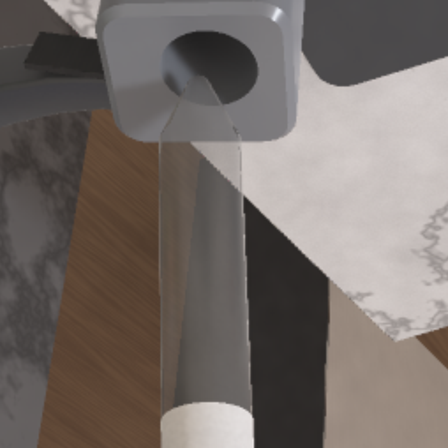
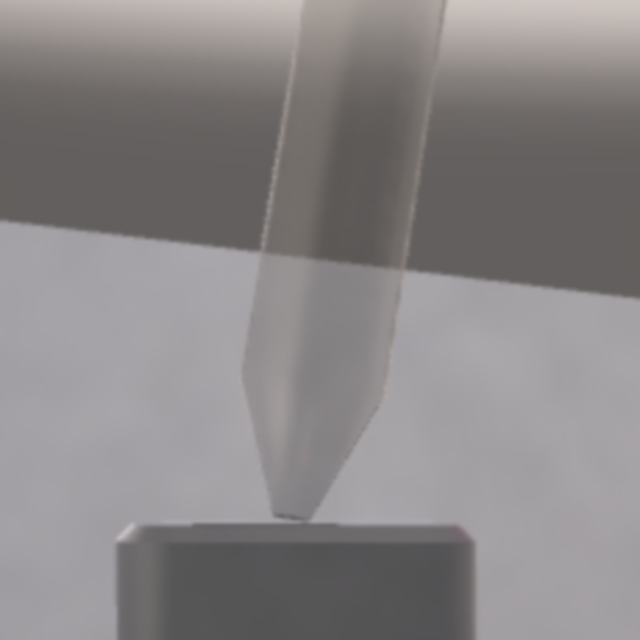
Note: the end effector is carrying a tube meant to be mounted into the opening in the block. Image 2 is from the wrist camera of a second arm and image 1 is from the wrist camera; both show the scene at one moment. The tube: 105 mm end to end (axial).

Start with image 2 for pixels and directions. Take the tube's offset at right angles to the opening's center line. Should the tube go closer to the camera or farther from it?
Farther

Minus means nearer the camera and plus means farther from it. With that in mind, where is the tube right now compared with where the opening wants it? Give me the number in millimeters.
-2 mm

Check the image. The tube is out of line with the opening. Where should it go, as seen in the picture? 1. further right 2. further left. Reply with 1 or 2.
2

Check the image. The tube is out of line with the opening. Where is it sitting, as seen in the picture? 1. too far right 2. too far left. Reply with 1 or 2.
1

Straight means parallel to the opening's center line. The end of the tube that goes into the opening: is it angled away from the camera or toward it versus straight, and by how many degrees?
Toward the camera, 5°

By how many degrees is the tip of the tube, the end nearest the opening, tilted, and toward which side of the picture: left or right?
9° to the left

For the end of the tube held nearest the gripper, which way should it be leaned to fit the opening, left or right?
left

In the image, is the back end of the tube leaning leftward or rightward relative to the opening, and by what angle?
Rightward, 9°
